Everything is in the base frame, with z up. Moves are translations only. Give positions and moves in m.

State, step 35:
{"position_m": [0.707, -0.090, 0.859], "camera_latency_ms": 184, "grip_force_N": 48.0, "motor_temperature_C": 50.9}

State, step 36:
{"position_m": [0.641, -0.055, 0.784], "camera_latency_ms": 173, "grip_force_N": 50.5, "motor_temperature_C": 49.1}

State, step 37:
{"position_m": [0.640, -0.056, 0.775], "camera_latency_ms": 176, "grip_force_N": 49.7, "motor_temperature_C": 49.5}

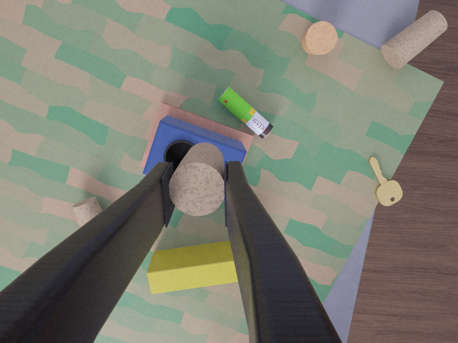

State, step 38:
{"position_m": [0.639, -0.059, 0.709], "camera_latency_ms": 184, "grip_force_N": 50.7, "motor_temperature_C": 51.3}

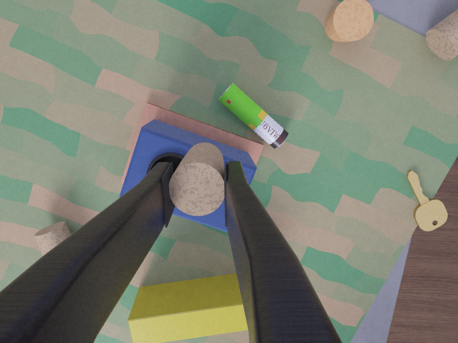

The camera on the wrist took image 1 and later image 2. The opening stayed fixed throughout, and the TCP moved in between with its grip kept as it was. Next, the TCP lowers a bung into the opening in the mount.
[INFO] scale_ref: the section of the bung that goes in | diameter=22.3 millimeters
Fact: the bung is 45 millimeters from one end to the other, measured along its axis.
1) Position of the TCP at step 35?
[0.707, -0.090, 0.859]

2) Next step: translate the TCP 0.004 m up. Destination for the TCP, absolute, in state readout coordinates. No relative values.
[0.639, -0.059, 0.713]
